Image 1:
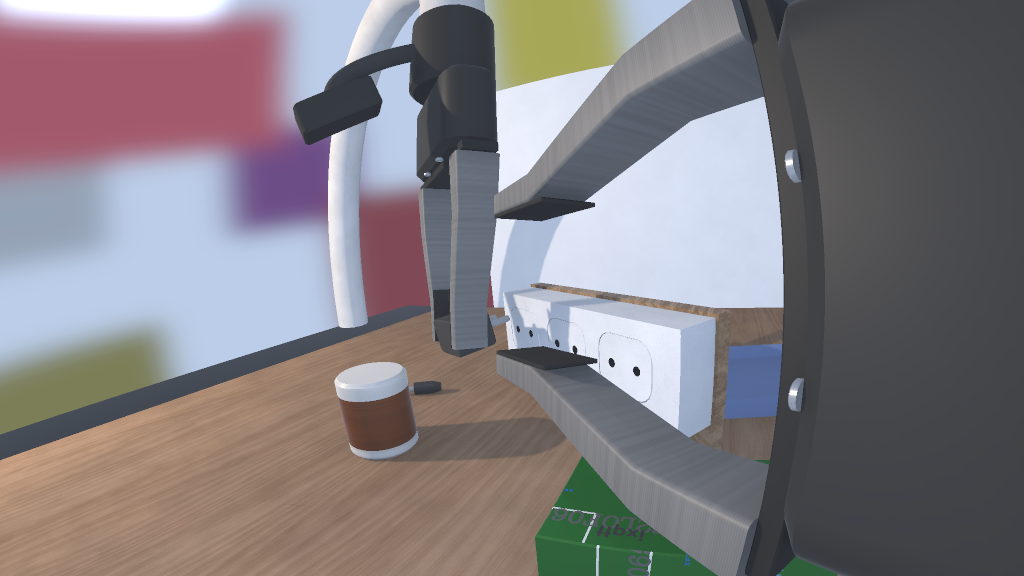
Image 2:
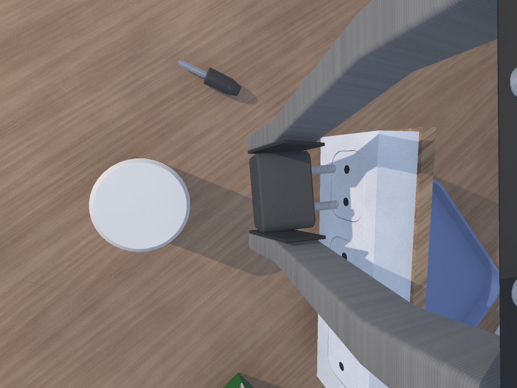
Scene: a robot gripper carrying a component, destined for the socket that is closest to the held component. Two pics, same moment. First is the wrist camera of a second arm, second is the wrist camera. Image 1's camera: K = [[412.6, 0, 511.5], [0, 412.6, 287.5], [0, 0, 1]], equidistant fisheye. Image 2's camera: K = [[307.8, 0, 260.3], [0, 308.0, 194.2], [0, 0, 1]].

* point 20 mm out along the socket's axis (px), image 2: (316, 187)
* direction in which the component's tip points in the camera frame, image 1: [0.84, -0.29, 0.46]
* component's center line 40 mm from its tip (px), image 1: (450, 336)
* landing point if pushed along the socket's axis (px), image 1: (521, 313)

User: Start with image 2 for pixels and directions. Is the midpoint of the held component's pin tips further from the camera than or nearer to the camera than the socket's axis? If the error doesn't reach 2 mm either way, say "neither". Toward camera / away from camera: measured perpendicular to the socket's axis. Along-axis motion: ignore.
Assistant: nearer

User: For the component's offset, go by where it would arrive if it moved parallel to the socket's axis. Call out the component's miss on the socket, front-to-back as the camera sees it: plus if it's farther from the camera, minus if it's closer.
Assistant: -13.0 mm

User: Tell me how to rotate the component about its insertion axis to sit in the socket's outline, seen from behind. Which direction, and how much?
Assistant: Clockwise, 6 degrees

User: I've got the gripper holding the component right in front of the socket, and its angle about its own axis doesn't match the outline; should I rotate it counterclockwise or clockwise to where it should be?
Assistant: Rotate it 6° clockwise.
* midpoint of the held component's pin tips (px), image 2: (335, 186)
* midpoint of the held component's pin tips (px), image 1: (502, 317)
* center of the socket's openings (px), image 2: (346, 185)

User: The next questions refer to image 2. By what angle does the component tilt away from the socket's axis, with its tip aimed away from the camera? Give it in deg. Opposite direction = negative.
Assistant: -8

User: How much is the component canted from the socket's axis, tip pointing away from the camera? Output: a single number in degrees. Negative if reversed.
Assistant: -8
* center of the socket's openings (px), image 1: (524, 331)
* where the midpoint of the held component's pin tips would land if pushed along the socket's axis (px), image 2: (360, 185)
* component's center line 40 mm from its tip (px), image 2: (261, 192)

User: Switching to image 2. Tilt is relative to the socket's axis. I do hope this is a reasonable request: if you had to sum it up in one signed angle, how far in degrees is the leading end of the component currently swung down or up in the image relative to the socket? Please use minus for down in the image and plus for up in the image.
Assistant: +2°

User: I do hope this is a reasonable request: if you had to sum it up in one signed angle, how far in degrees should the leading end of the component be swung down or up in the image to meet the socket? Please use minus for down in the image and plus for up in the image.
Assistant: -2°
